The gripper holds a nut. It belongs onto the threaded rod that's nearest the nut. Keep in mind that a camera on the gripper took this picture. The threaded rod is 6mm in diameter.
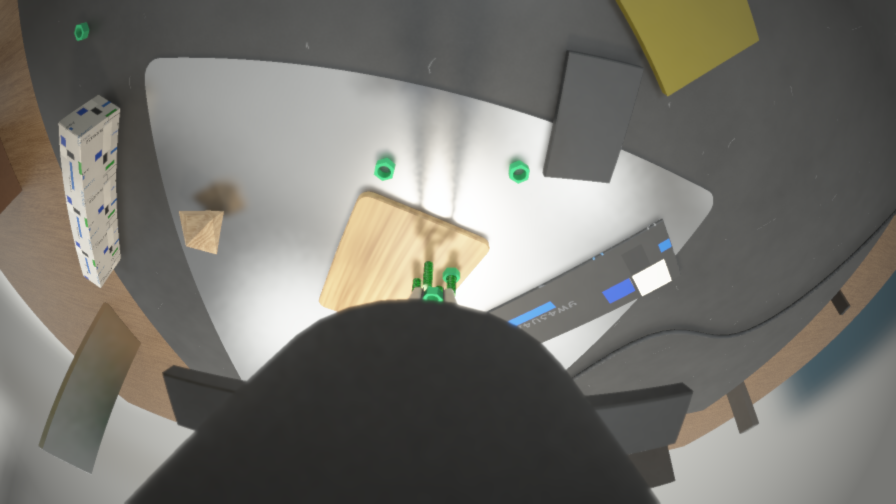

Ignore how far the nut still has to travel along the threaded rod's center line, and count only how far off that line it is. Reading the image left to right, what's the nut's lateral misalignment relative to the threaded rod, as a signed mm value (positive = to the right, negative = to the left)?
+4 mm

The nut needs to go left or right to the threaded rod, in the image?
Left

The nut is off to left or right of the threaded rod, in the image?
Right
